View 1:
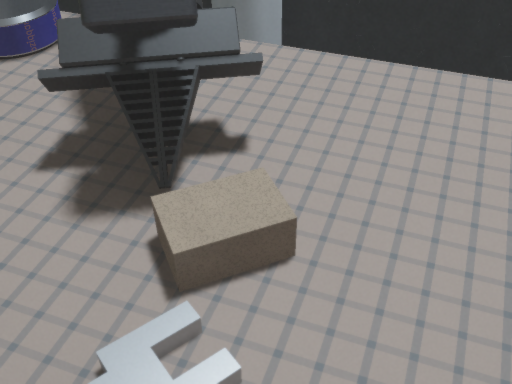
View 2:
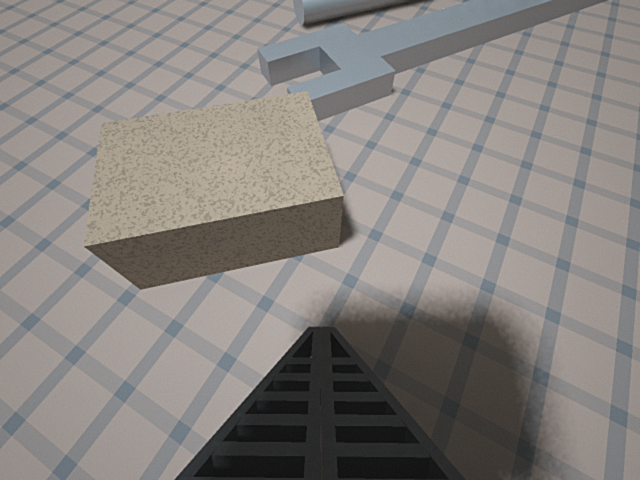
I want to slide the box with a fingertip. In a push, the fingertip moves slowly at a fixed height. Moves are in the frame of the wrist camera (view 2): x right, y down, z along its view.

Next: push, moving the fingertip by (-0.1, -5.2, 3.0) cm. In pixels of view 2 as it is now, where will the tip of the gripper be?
(317, 167)

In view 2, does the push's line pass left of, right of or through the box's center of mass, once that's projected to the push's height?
Right of it

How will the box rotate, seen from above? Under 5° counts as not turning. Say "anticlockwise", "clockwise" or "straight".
anticlockwise
